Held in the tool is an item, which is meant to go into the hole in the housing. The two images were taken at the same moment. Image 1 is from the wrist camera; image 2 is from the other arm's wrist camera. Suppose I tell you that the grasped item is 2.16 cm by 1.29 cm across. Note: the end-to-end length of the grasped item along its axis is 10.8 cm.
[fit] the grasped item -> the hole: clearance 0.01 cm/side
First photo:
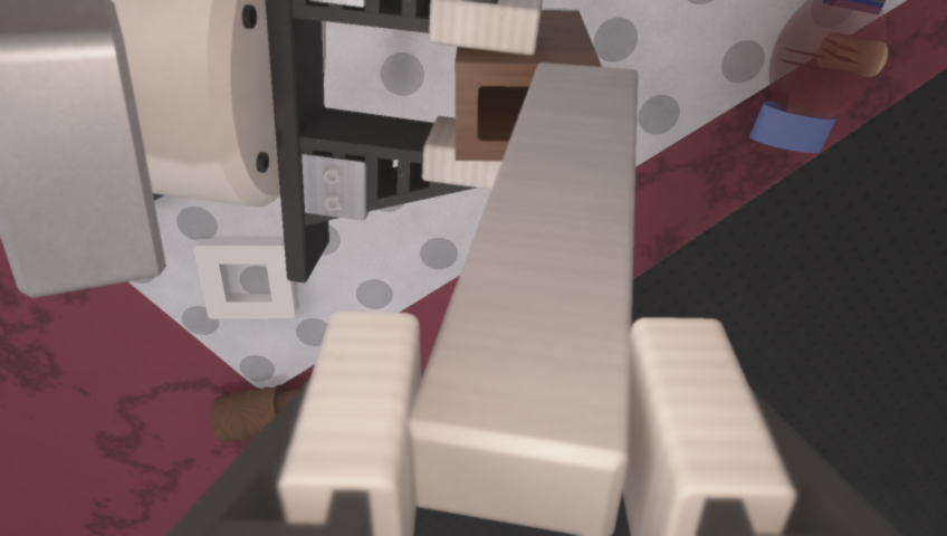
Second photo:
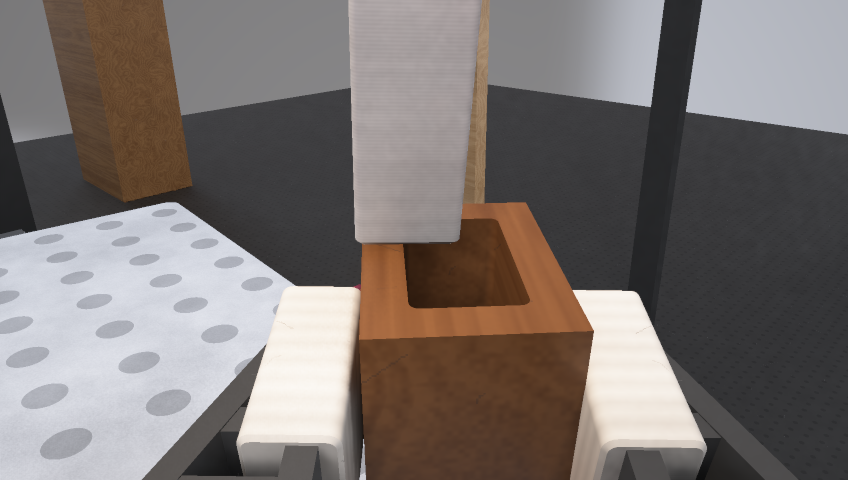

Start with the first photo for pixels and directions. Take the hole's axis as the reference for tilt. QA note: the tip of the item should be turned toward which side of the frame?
Left
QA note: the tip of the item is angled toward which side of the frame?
Right
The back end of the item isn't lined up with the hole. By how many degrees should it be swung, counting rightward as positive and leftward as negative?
+10°
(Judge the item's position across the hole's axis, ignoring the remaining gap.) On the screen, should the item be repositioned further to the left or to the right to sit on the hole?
It should be repositioned further to the left.
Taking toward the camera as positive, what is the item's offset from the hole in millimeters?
2 mm
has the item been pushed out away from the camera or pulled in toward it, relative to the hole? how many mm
pulled in toward the camera, 2 mm
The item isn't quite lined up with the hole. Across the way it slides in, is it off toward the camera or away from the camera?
toward
